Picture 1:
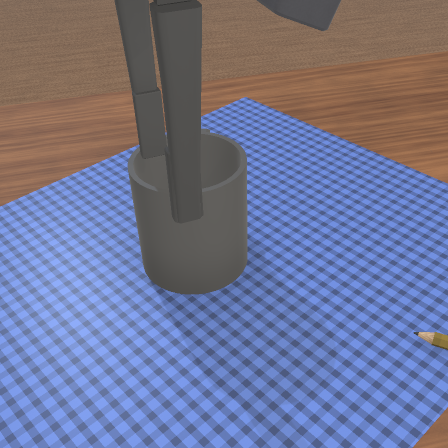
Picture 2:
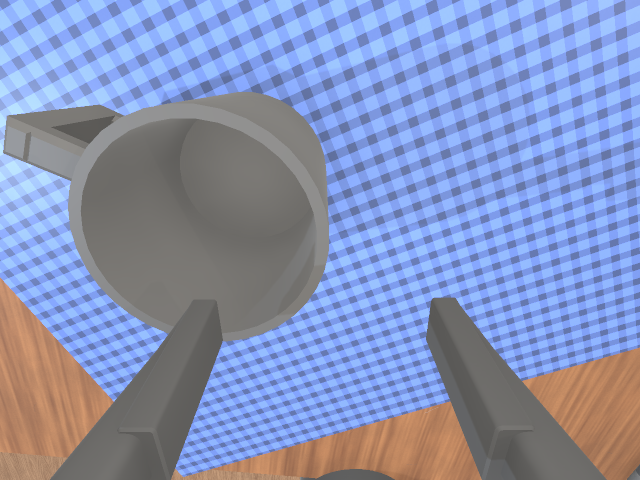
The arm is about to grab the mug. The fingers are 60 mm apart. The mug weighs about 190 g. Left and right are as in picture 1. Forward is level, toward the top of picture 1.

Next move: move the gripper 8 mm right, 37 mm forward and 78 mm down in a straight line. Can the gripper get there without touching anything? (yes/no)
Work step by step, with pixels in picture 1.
Path of the gripper's tip: [169, 182] to [195, 245]
Height above the table: 92 mm to 14 mm
After 64 mm, a finger hits the mug at [157, 140].
Answer: no
